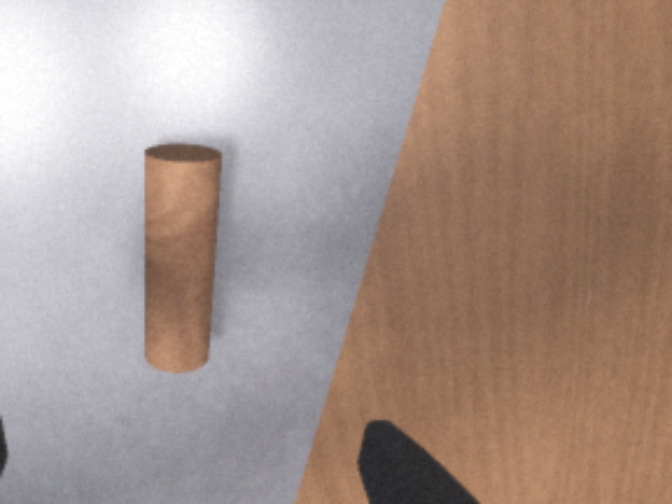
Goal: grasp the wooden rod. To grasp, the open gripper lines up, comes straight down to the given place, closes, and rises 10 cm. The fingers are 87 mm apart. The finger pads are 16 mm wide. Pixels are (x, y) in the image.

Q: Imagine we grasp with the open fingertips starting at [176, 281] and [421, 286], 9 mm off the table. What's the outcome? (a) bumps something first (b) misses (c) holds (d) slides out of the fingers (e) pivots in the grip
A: a
